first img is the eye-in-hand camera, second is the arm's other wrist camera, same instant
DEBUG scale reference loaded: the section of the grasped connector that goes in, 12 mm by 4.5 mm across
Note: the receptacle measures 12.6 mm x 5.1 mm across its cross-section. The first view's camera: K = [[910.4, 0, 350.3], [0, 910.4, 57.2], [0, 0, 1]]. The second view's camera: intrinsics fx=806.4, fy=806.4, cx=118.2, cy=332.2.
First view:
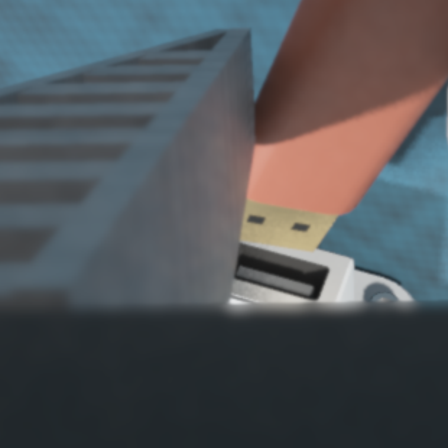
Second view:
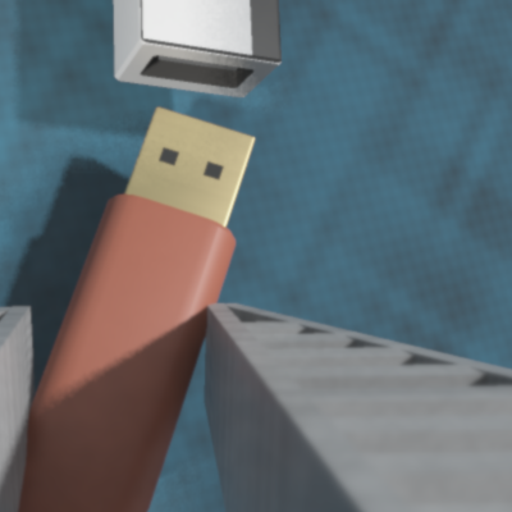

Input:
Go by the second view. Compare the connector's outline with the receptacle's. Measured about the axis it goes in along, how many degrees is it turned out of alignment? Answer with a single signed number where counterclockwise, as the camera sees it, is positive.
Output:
+18 degrees

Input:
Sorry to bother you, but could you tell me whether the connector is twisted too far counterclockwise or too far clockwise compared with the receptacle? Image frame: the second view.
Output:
Counterclockwise

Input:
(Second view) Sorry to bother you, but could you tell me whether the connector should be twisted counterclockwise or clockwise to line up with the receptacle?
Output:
Clockwise

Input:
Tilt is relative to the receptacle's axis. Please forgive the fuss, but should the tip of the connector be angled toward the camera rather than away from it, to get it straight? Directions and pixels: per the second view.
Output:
Yes

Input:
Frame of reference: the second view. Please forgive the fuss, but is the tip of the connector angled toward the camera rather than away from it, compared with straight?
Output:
No

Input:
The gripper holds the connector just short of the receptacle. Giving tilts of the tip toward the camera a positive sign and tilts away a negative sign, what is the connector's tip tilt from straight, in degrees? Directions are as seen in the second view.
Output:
-8°

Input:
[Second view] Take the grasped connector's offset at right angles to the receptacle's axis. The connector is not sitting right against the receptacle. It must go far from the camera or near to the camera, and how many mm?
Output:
Near to the camera, by 2.3 mm.

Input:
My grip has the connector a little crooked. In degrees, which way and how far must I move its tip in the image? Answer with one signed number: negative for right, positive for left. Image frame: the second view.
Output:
19°

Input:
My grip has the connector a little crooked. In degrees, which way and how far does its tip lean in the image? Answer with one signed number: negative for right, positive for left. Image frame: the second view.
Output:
-19°

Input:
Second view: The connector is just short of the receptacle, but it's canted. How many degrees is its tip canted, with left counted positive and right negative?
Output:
-19°
